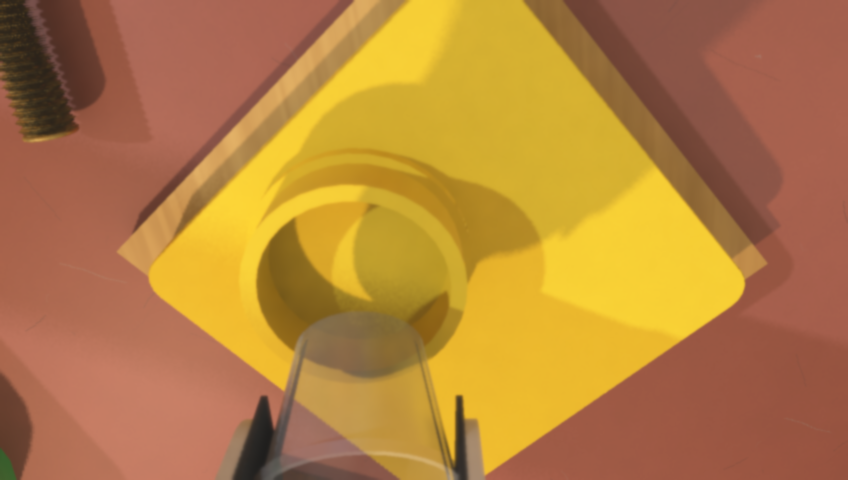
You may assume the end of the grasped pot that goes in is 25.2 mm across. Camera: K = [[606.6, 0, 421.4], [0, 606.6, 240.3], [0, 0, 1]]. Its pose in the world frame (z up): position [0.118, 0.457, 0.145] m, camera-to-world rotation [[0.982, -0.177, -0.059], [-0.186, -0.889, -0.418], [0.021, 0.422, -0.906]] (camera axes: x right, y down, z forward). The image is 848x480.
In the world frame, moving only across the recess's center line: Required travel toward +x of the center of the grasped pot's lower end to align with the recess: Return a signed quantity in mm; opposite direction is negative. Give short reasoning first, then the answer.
Move to the right ≈ -2.8 mm, along [0.94, -0.34, 0.00]
Move away from the viewer ≈ -10.2 mm, along [-0.34, -0.94, 0.00]
x: -2.8 × 0.94 + -10.2 × -0.34 = 0.8 mm
Answer: +0.8
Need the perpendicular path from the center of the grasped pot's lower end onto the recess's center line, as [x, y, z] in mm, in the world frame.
[0.8, 10.6, 0.0]
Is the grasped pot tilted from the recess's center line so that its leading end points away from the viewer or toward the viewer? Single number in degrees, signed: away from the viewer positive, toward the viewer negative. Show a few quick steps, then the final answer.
If it were straight, the grasped pot would be seen about 36° from end-on
It's seen about 54° from end-on
Its tail end leans 54 - 36 = 18° away from the viewer, so its leading end points toward the viewer
Answer: -18
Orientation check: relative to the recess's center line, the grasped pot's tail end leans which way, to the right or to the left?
Right
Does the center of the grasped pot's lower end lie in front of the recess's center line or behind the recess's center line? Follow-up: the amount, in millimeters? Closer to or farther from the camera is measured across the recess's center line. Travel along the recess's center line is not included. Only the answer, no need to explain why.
Behind, 10.2 mm
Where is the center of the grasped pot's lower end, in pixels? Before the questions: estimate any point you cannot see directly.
[360, 352]
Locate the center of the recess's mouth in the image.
[354, 292]
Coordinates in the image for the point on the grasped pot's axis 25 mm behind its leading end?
[360, 474]
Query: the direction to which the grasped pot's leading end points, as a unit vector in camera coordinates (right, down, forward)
[-0.07, -0.69, 0.72]
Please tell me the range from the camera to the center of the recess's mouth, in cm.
12.2 cm
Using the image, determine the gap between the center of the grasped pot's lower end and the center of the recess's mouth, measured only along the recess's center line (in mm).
5.6 mm
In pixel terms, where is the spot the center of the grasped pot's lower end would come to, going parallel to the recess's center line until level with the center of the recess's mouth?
[362, 336]
